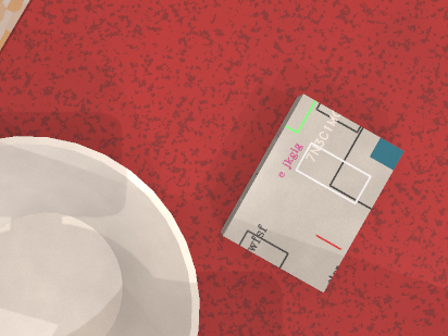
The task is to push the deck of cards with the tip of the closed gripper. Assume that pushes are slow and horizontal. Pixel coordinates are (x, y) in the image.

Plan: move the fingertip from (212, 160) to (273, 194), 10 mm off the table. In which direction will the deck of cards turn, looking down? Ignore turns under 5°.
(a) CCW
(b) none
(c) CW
a
